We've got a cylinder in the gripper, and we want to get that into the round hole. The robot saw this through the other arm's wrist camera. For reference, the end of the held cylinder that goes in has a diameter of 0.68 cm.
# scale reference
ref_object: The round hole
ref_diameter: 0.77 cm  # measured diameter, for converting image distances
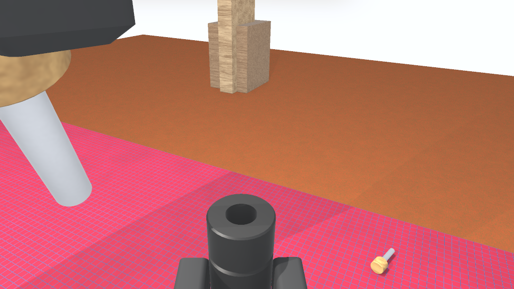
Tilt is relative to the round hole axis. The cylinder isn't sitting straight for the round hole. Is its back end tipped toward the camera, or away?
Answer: Toward
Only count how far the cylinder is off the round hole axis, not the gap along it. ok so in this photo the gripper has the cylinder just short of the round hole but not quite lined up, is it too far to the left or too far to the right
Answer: too far to the left
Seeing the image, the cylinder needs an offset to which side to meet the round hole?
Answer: The right
